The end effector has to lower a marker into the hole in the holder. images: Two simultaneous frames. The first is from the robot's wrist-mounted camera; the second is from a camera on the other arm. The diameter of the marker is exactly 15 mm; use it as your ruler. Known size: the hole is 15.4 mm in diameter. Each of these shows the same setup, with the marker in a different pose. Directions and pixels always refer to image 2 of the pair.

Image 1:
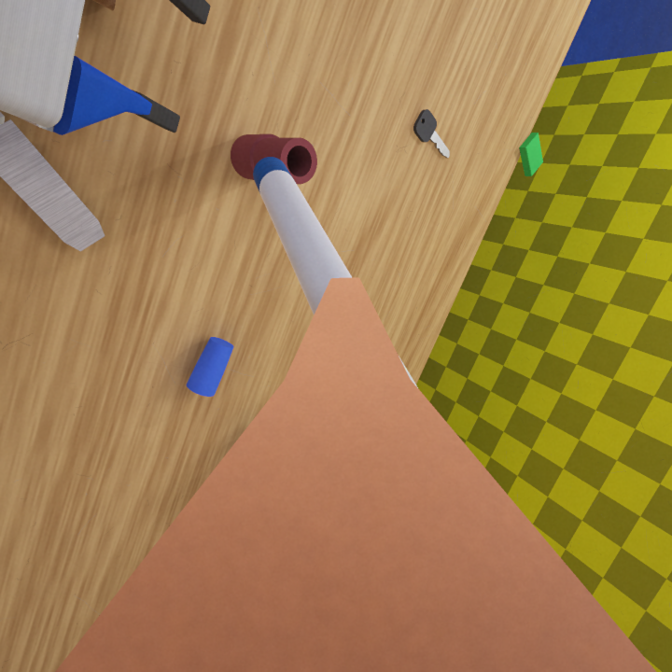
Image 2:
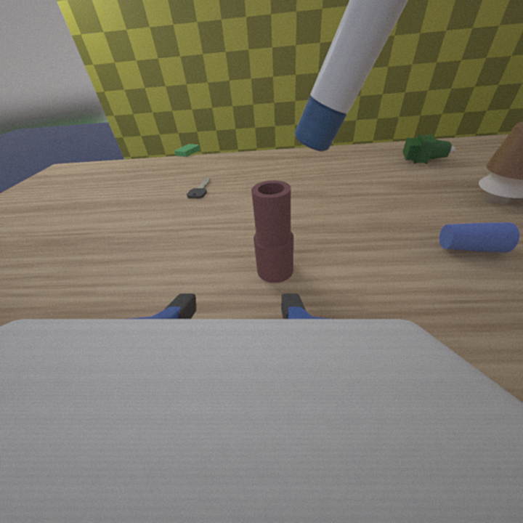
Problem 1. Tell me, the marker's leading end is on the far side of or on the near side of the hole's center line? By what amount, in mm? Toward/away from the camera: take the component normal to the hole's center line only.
27.9 mm to the near side
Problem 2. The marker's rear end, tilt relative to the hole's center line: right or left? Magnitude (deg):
24 deg right
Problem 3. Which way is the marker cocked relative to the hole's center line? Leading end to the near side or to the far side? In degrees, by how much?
3 deg to the far side
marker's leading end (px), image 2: (310, 142)
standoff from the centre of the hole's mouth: 31.4 mm

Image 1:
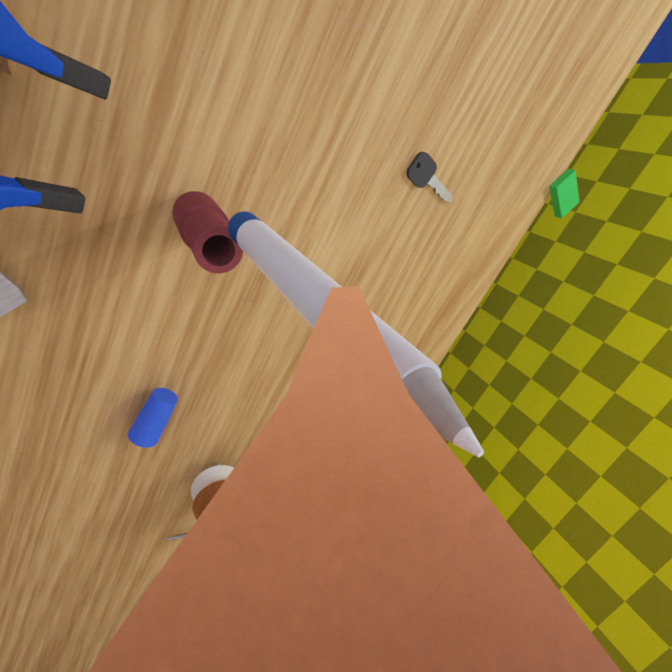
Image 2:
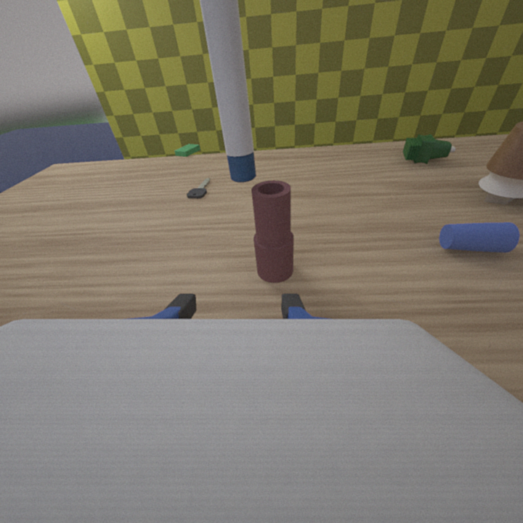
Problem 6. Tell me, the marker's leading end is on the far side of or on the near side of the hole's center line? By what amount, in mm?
6.2 mm to the far side
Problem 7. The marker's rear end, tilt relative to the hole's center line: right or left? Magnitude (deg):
1 deg left
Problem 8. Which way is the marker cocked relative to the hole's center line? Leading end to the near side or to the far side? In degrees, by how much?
2 deg to the near side
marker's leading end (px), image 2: (243, 178)
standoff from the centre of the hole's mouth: 4.8 mm

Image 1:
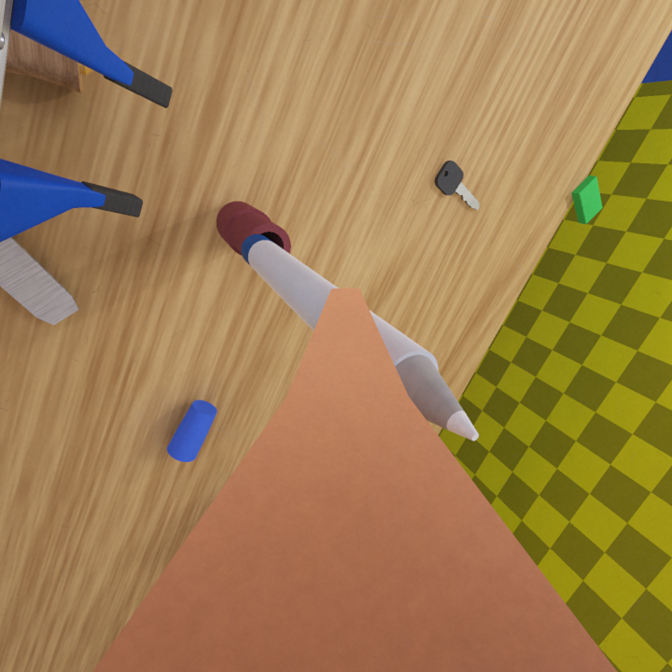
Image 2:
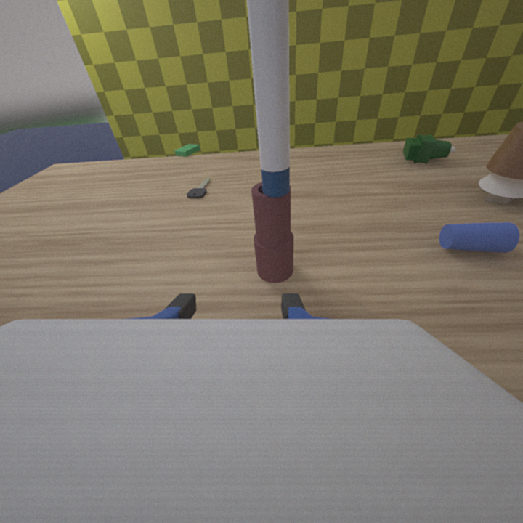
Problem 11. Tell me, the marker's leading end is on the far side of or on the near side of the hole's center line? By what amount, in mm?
5.6 mm to the near side
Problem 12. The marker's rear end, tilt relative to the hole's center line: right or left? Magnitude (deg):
0 deg
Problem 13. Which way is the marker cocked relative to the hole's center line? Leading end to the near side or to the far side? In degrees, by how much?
0 deg
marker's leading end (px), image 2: (276, 192)
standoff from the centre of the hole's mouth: 0.2 mm

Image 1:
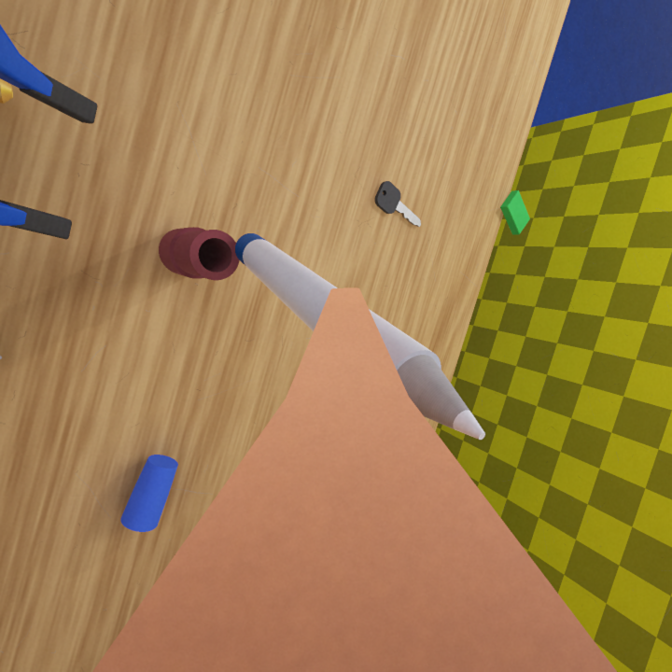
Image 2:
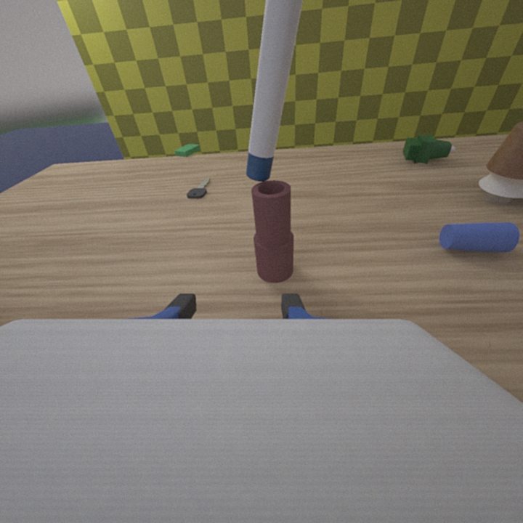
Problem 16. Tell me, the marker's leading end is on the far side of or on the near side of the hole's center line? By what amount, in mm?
14.7 mm to the far side
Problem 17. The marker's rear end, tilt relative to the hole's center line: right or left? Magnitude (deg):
13 deg right
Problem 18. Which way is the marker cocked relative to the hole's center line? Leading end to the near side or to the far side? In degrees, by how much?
2 deg to the far side
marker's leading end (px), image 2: (257, 176)
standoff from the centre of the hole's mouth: 1.6 mm

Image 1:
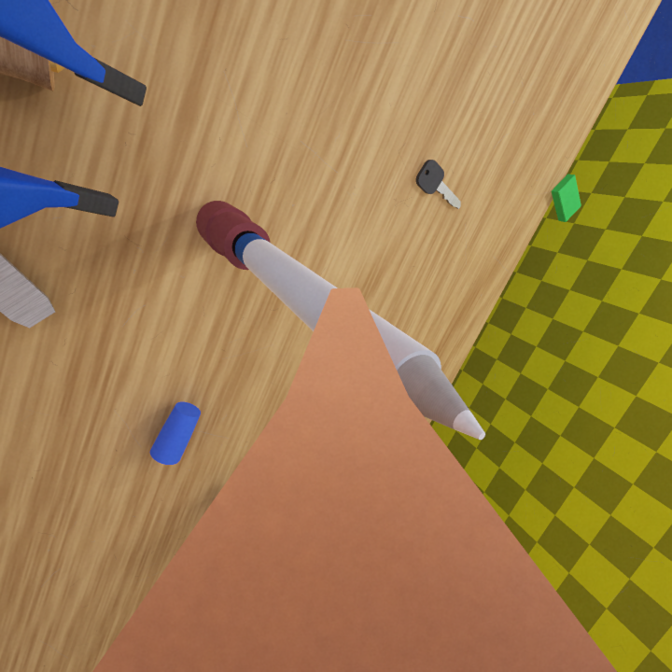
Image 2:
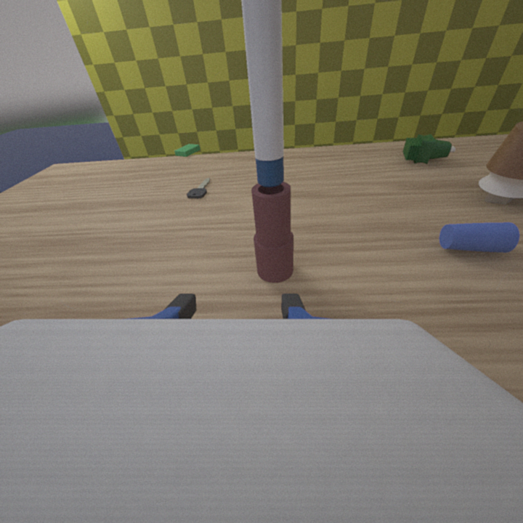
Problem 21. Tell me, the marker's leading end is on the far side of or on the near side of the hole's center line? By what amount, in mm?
0.0 mm
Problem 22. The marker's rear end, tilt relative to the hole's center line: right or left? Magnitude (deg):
0 deg
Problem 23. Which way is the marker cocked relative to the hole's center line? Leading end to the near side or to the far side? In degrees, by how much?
0 deg
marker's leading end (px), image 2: (270, 182)
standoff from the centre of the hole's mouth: 3.8 mm
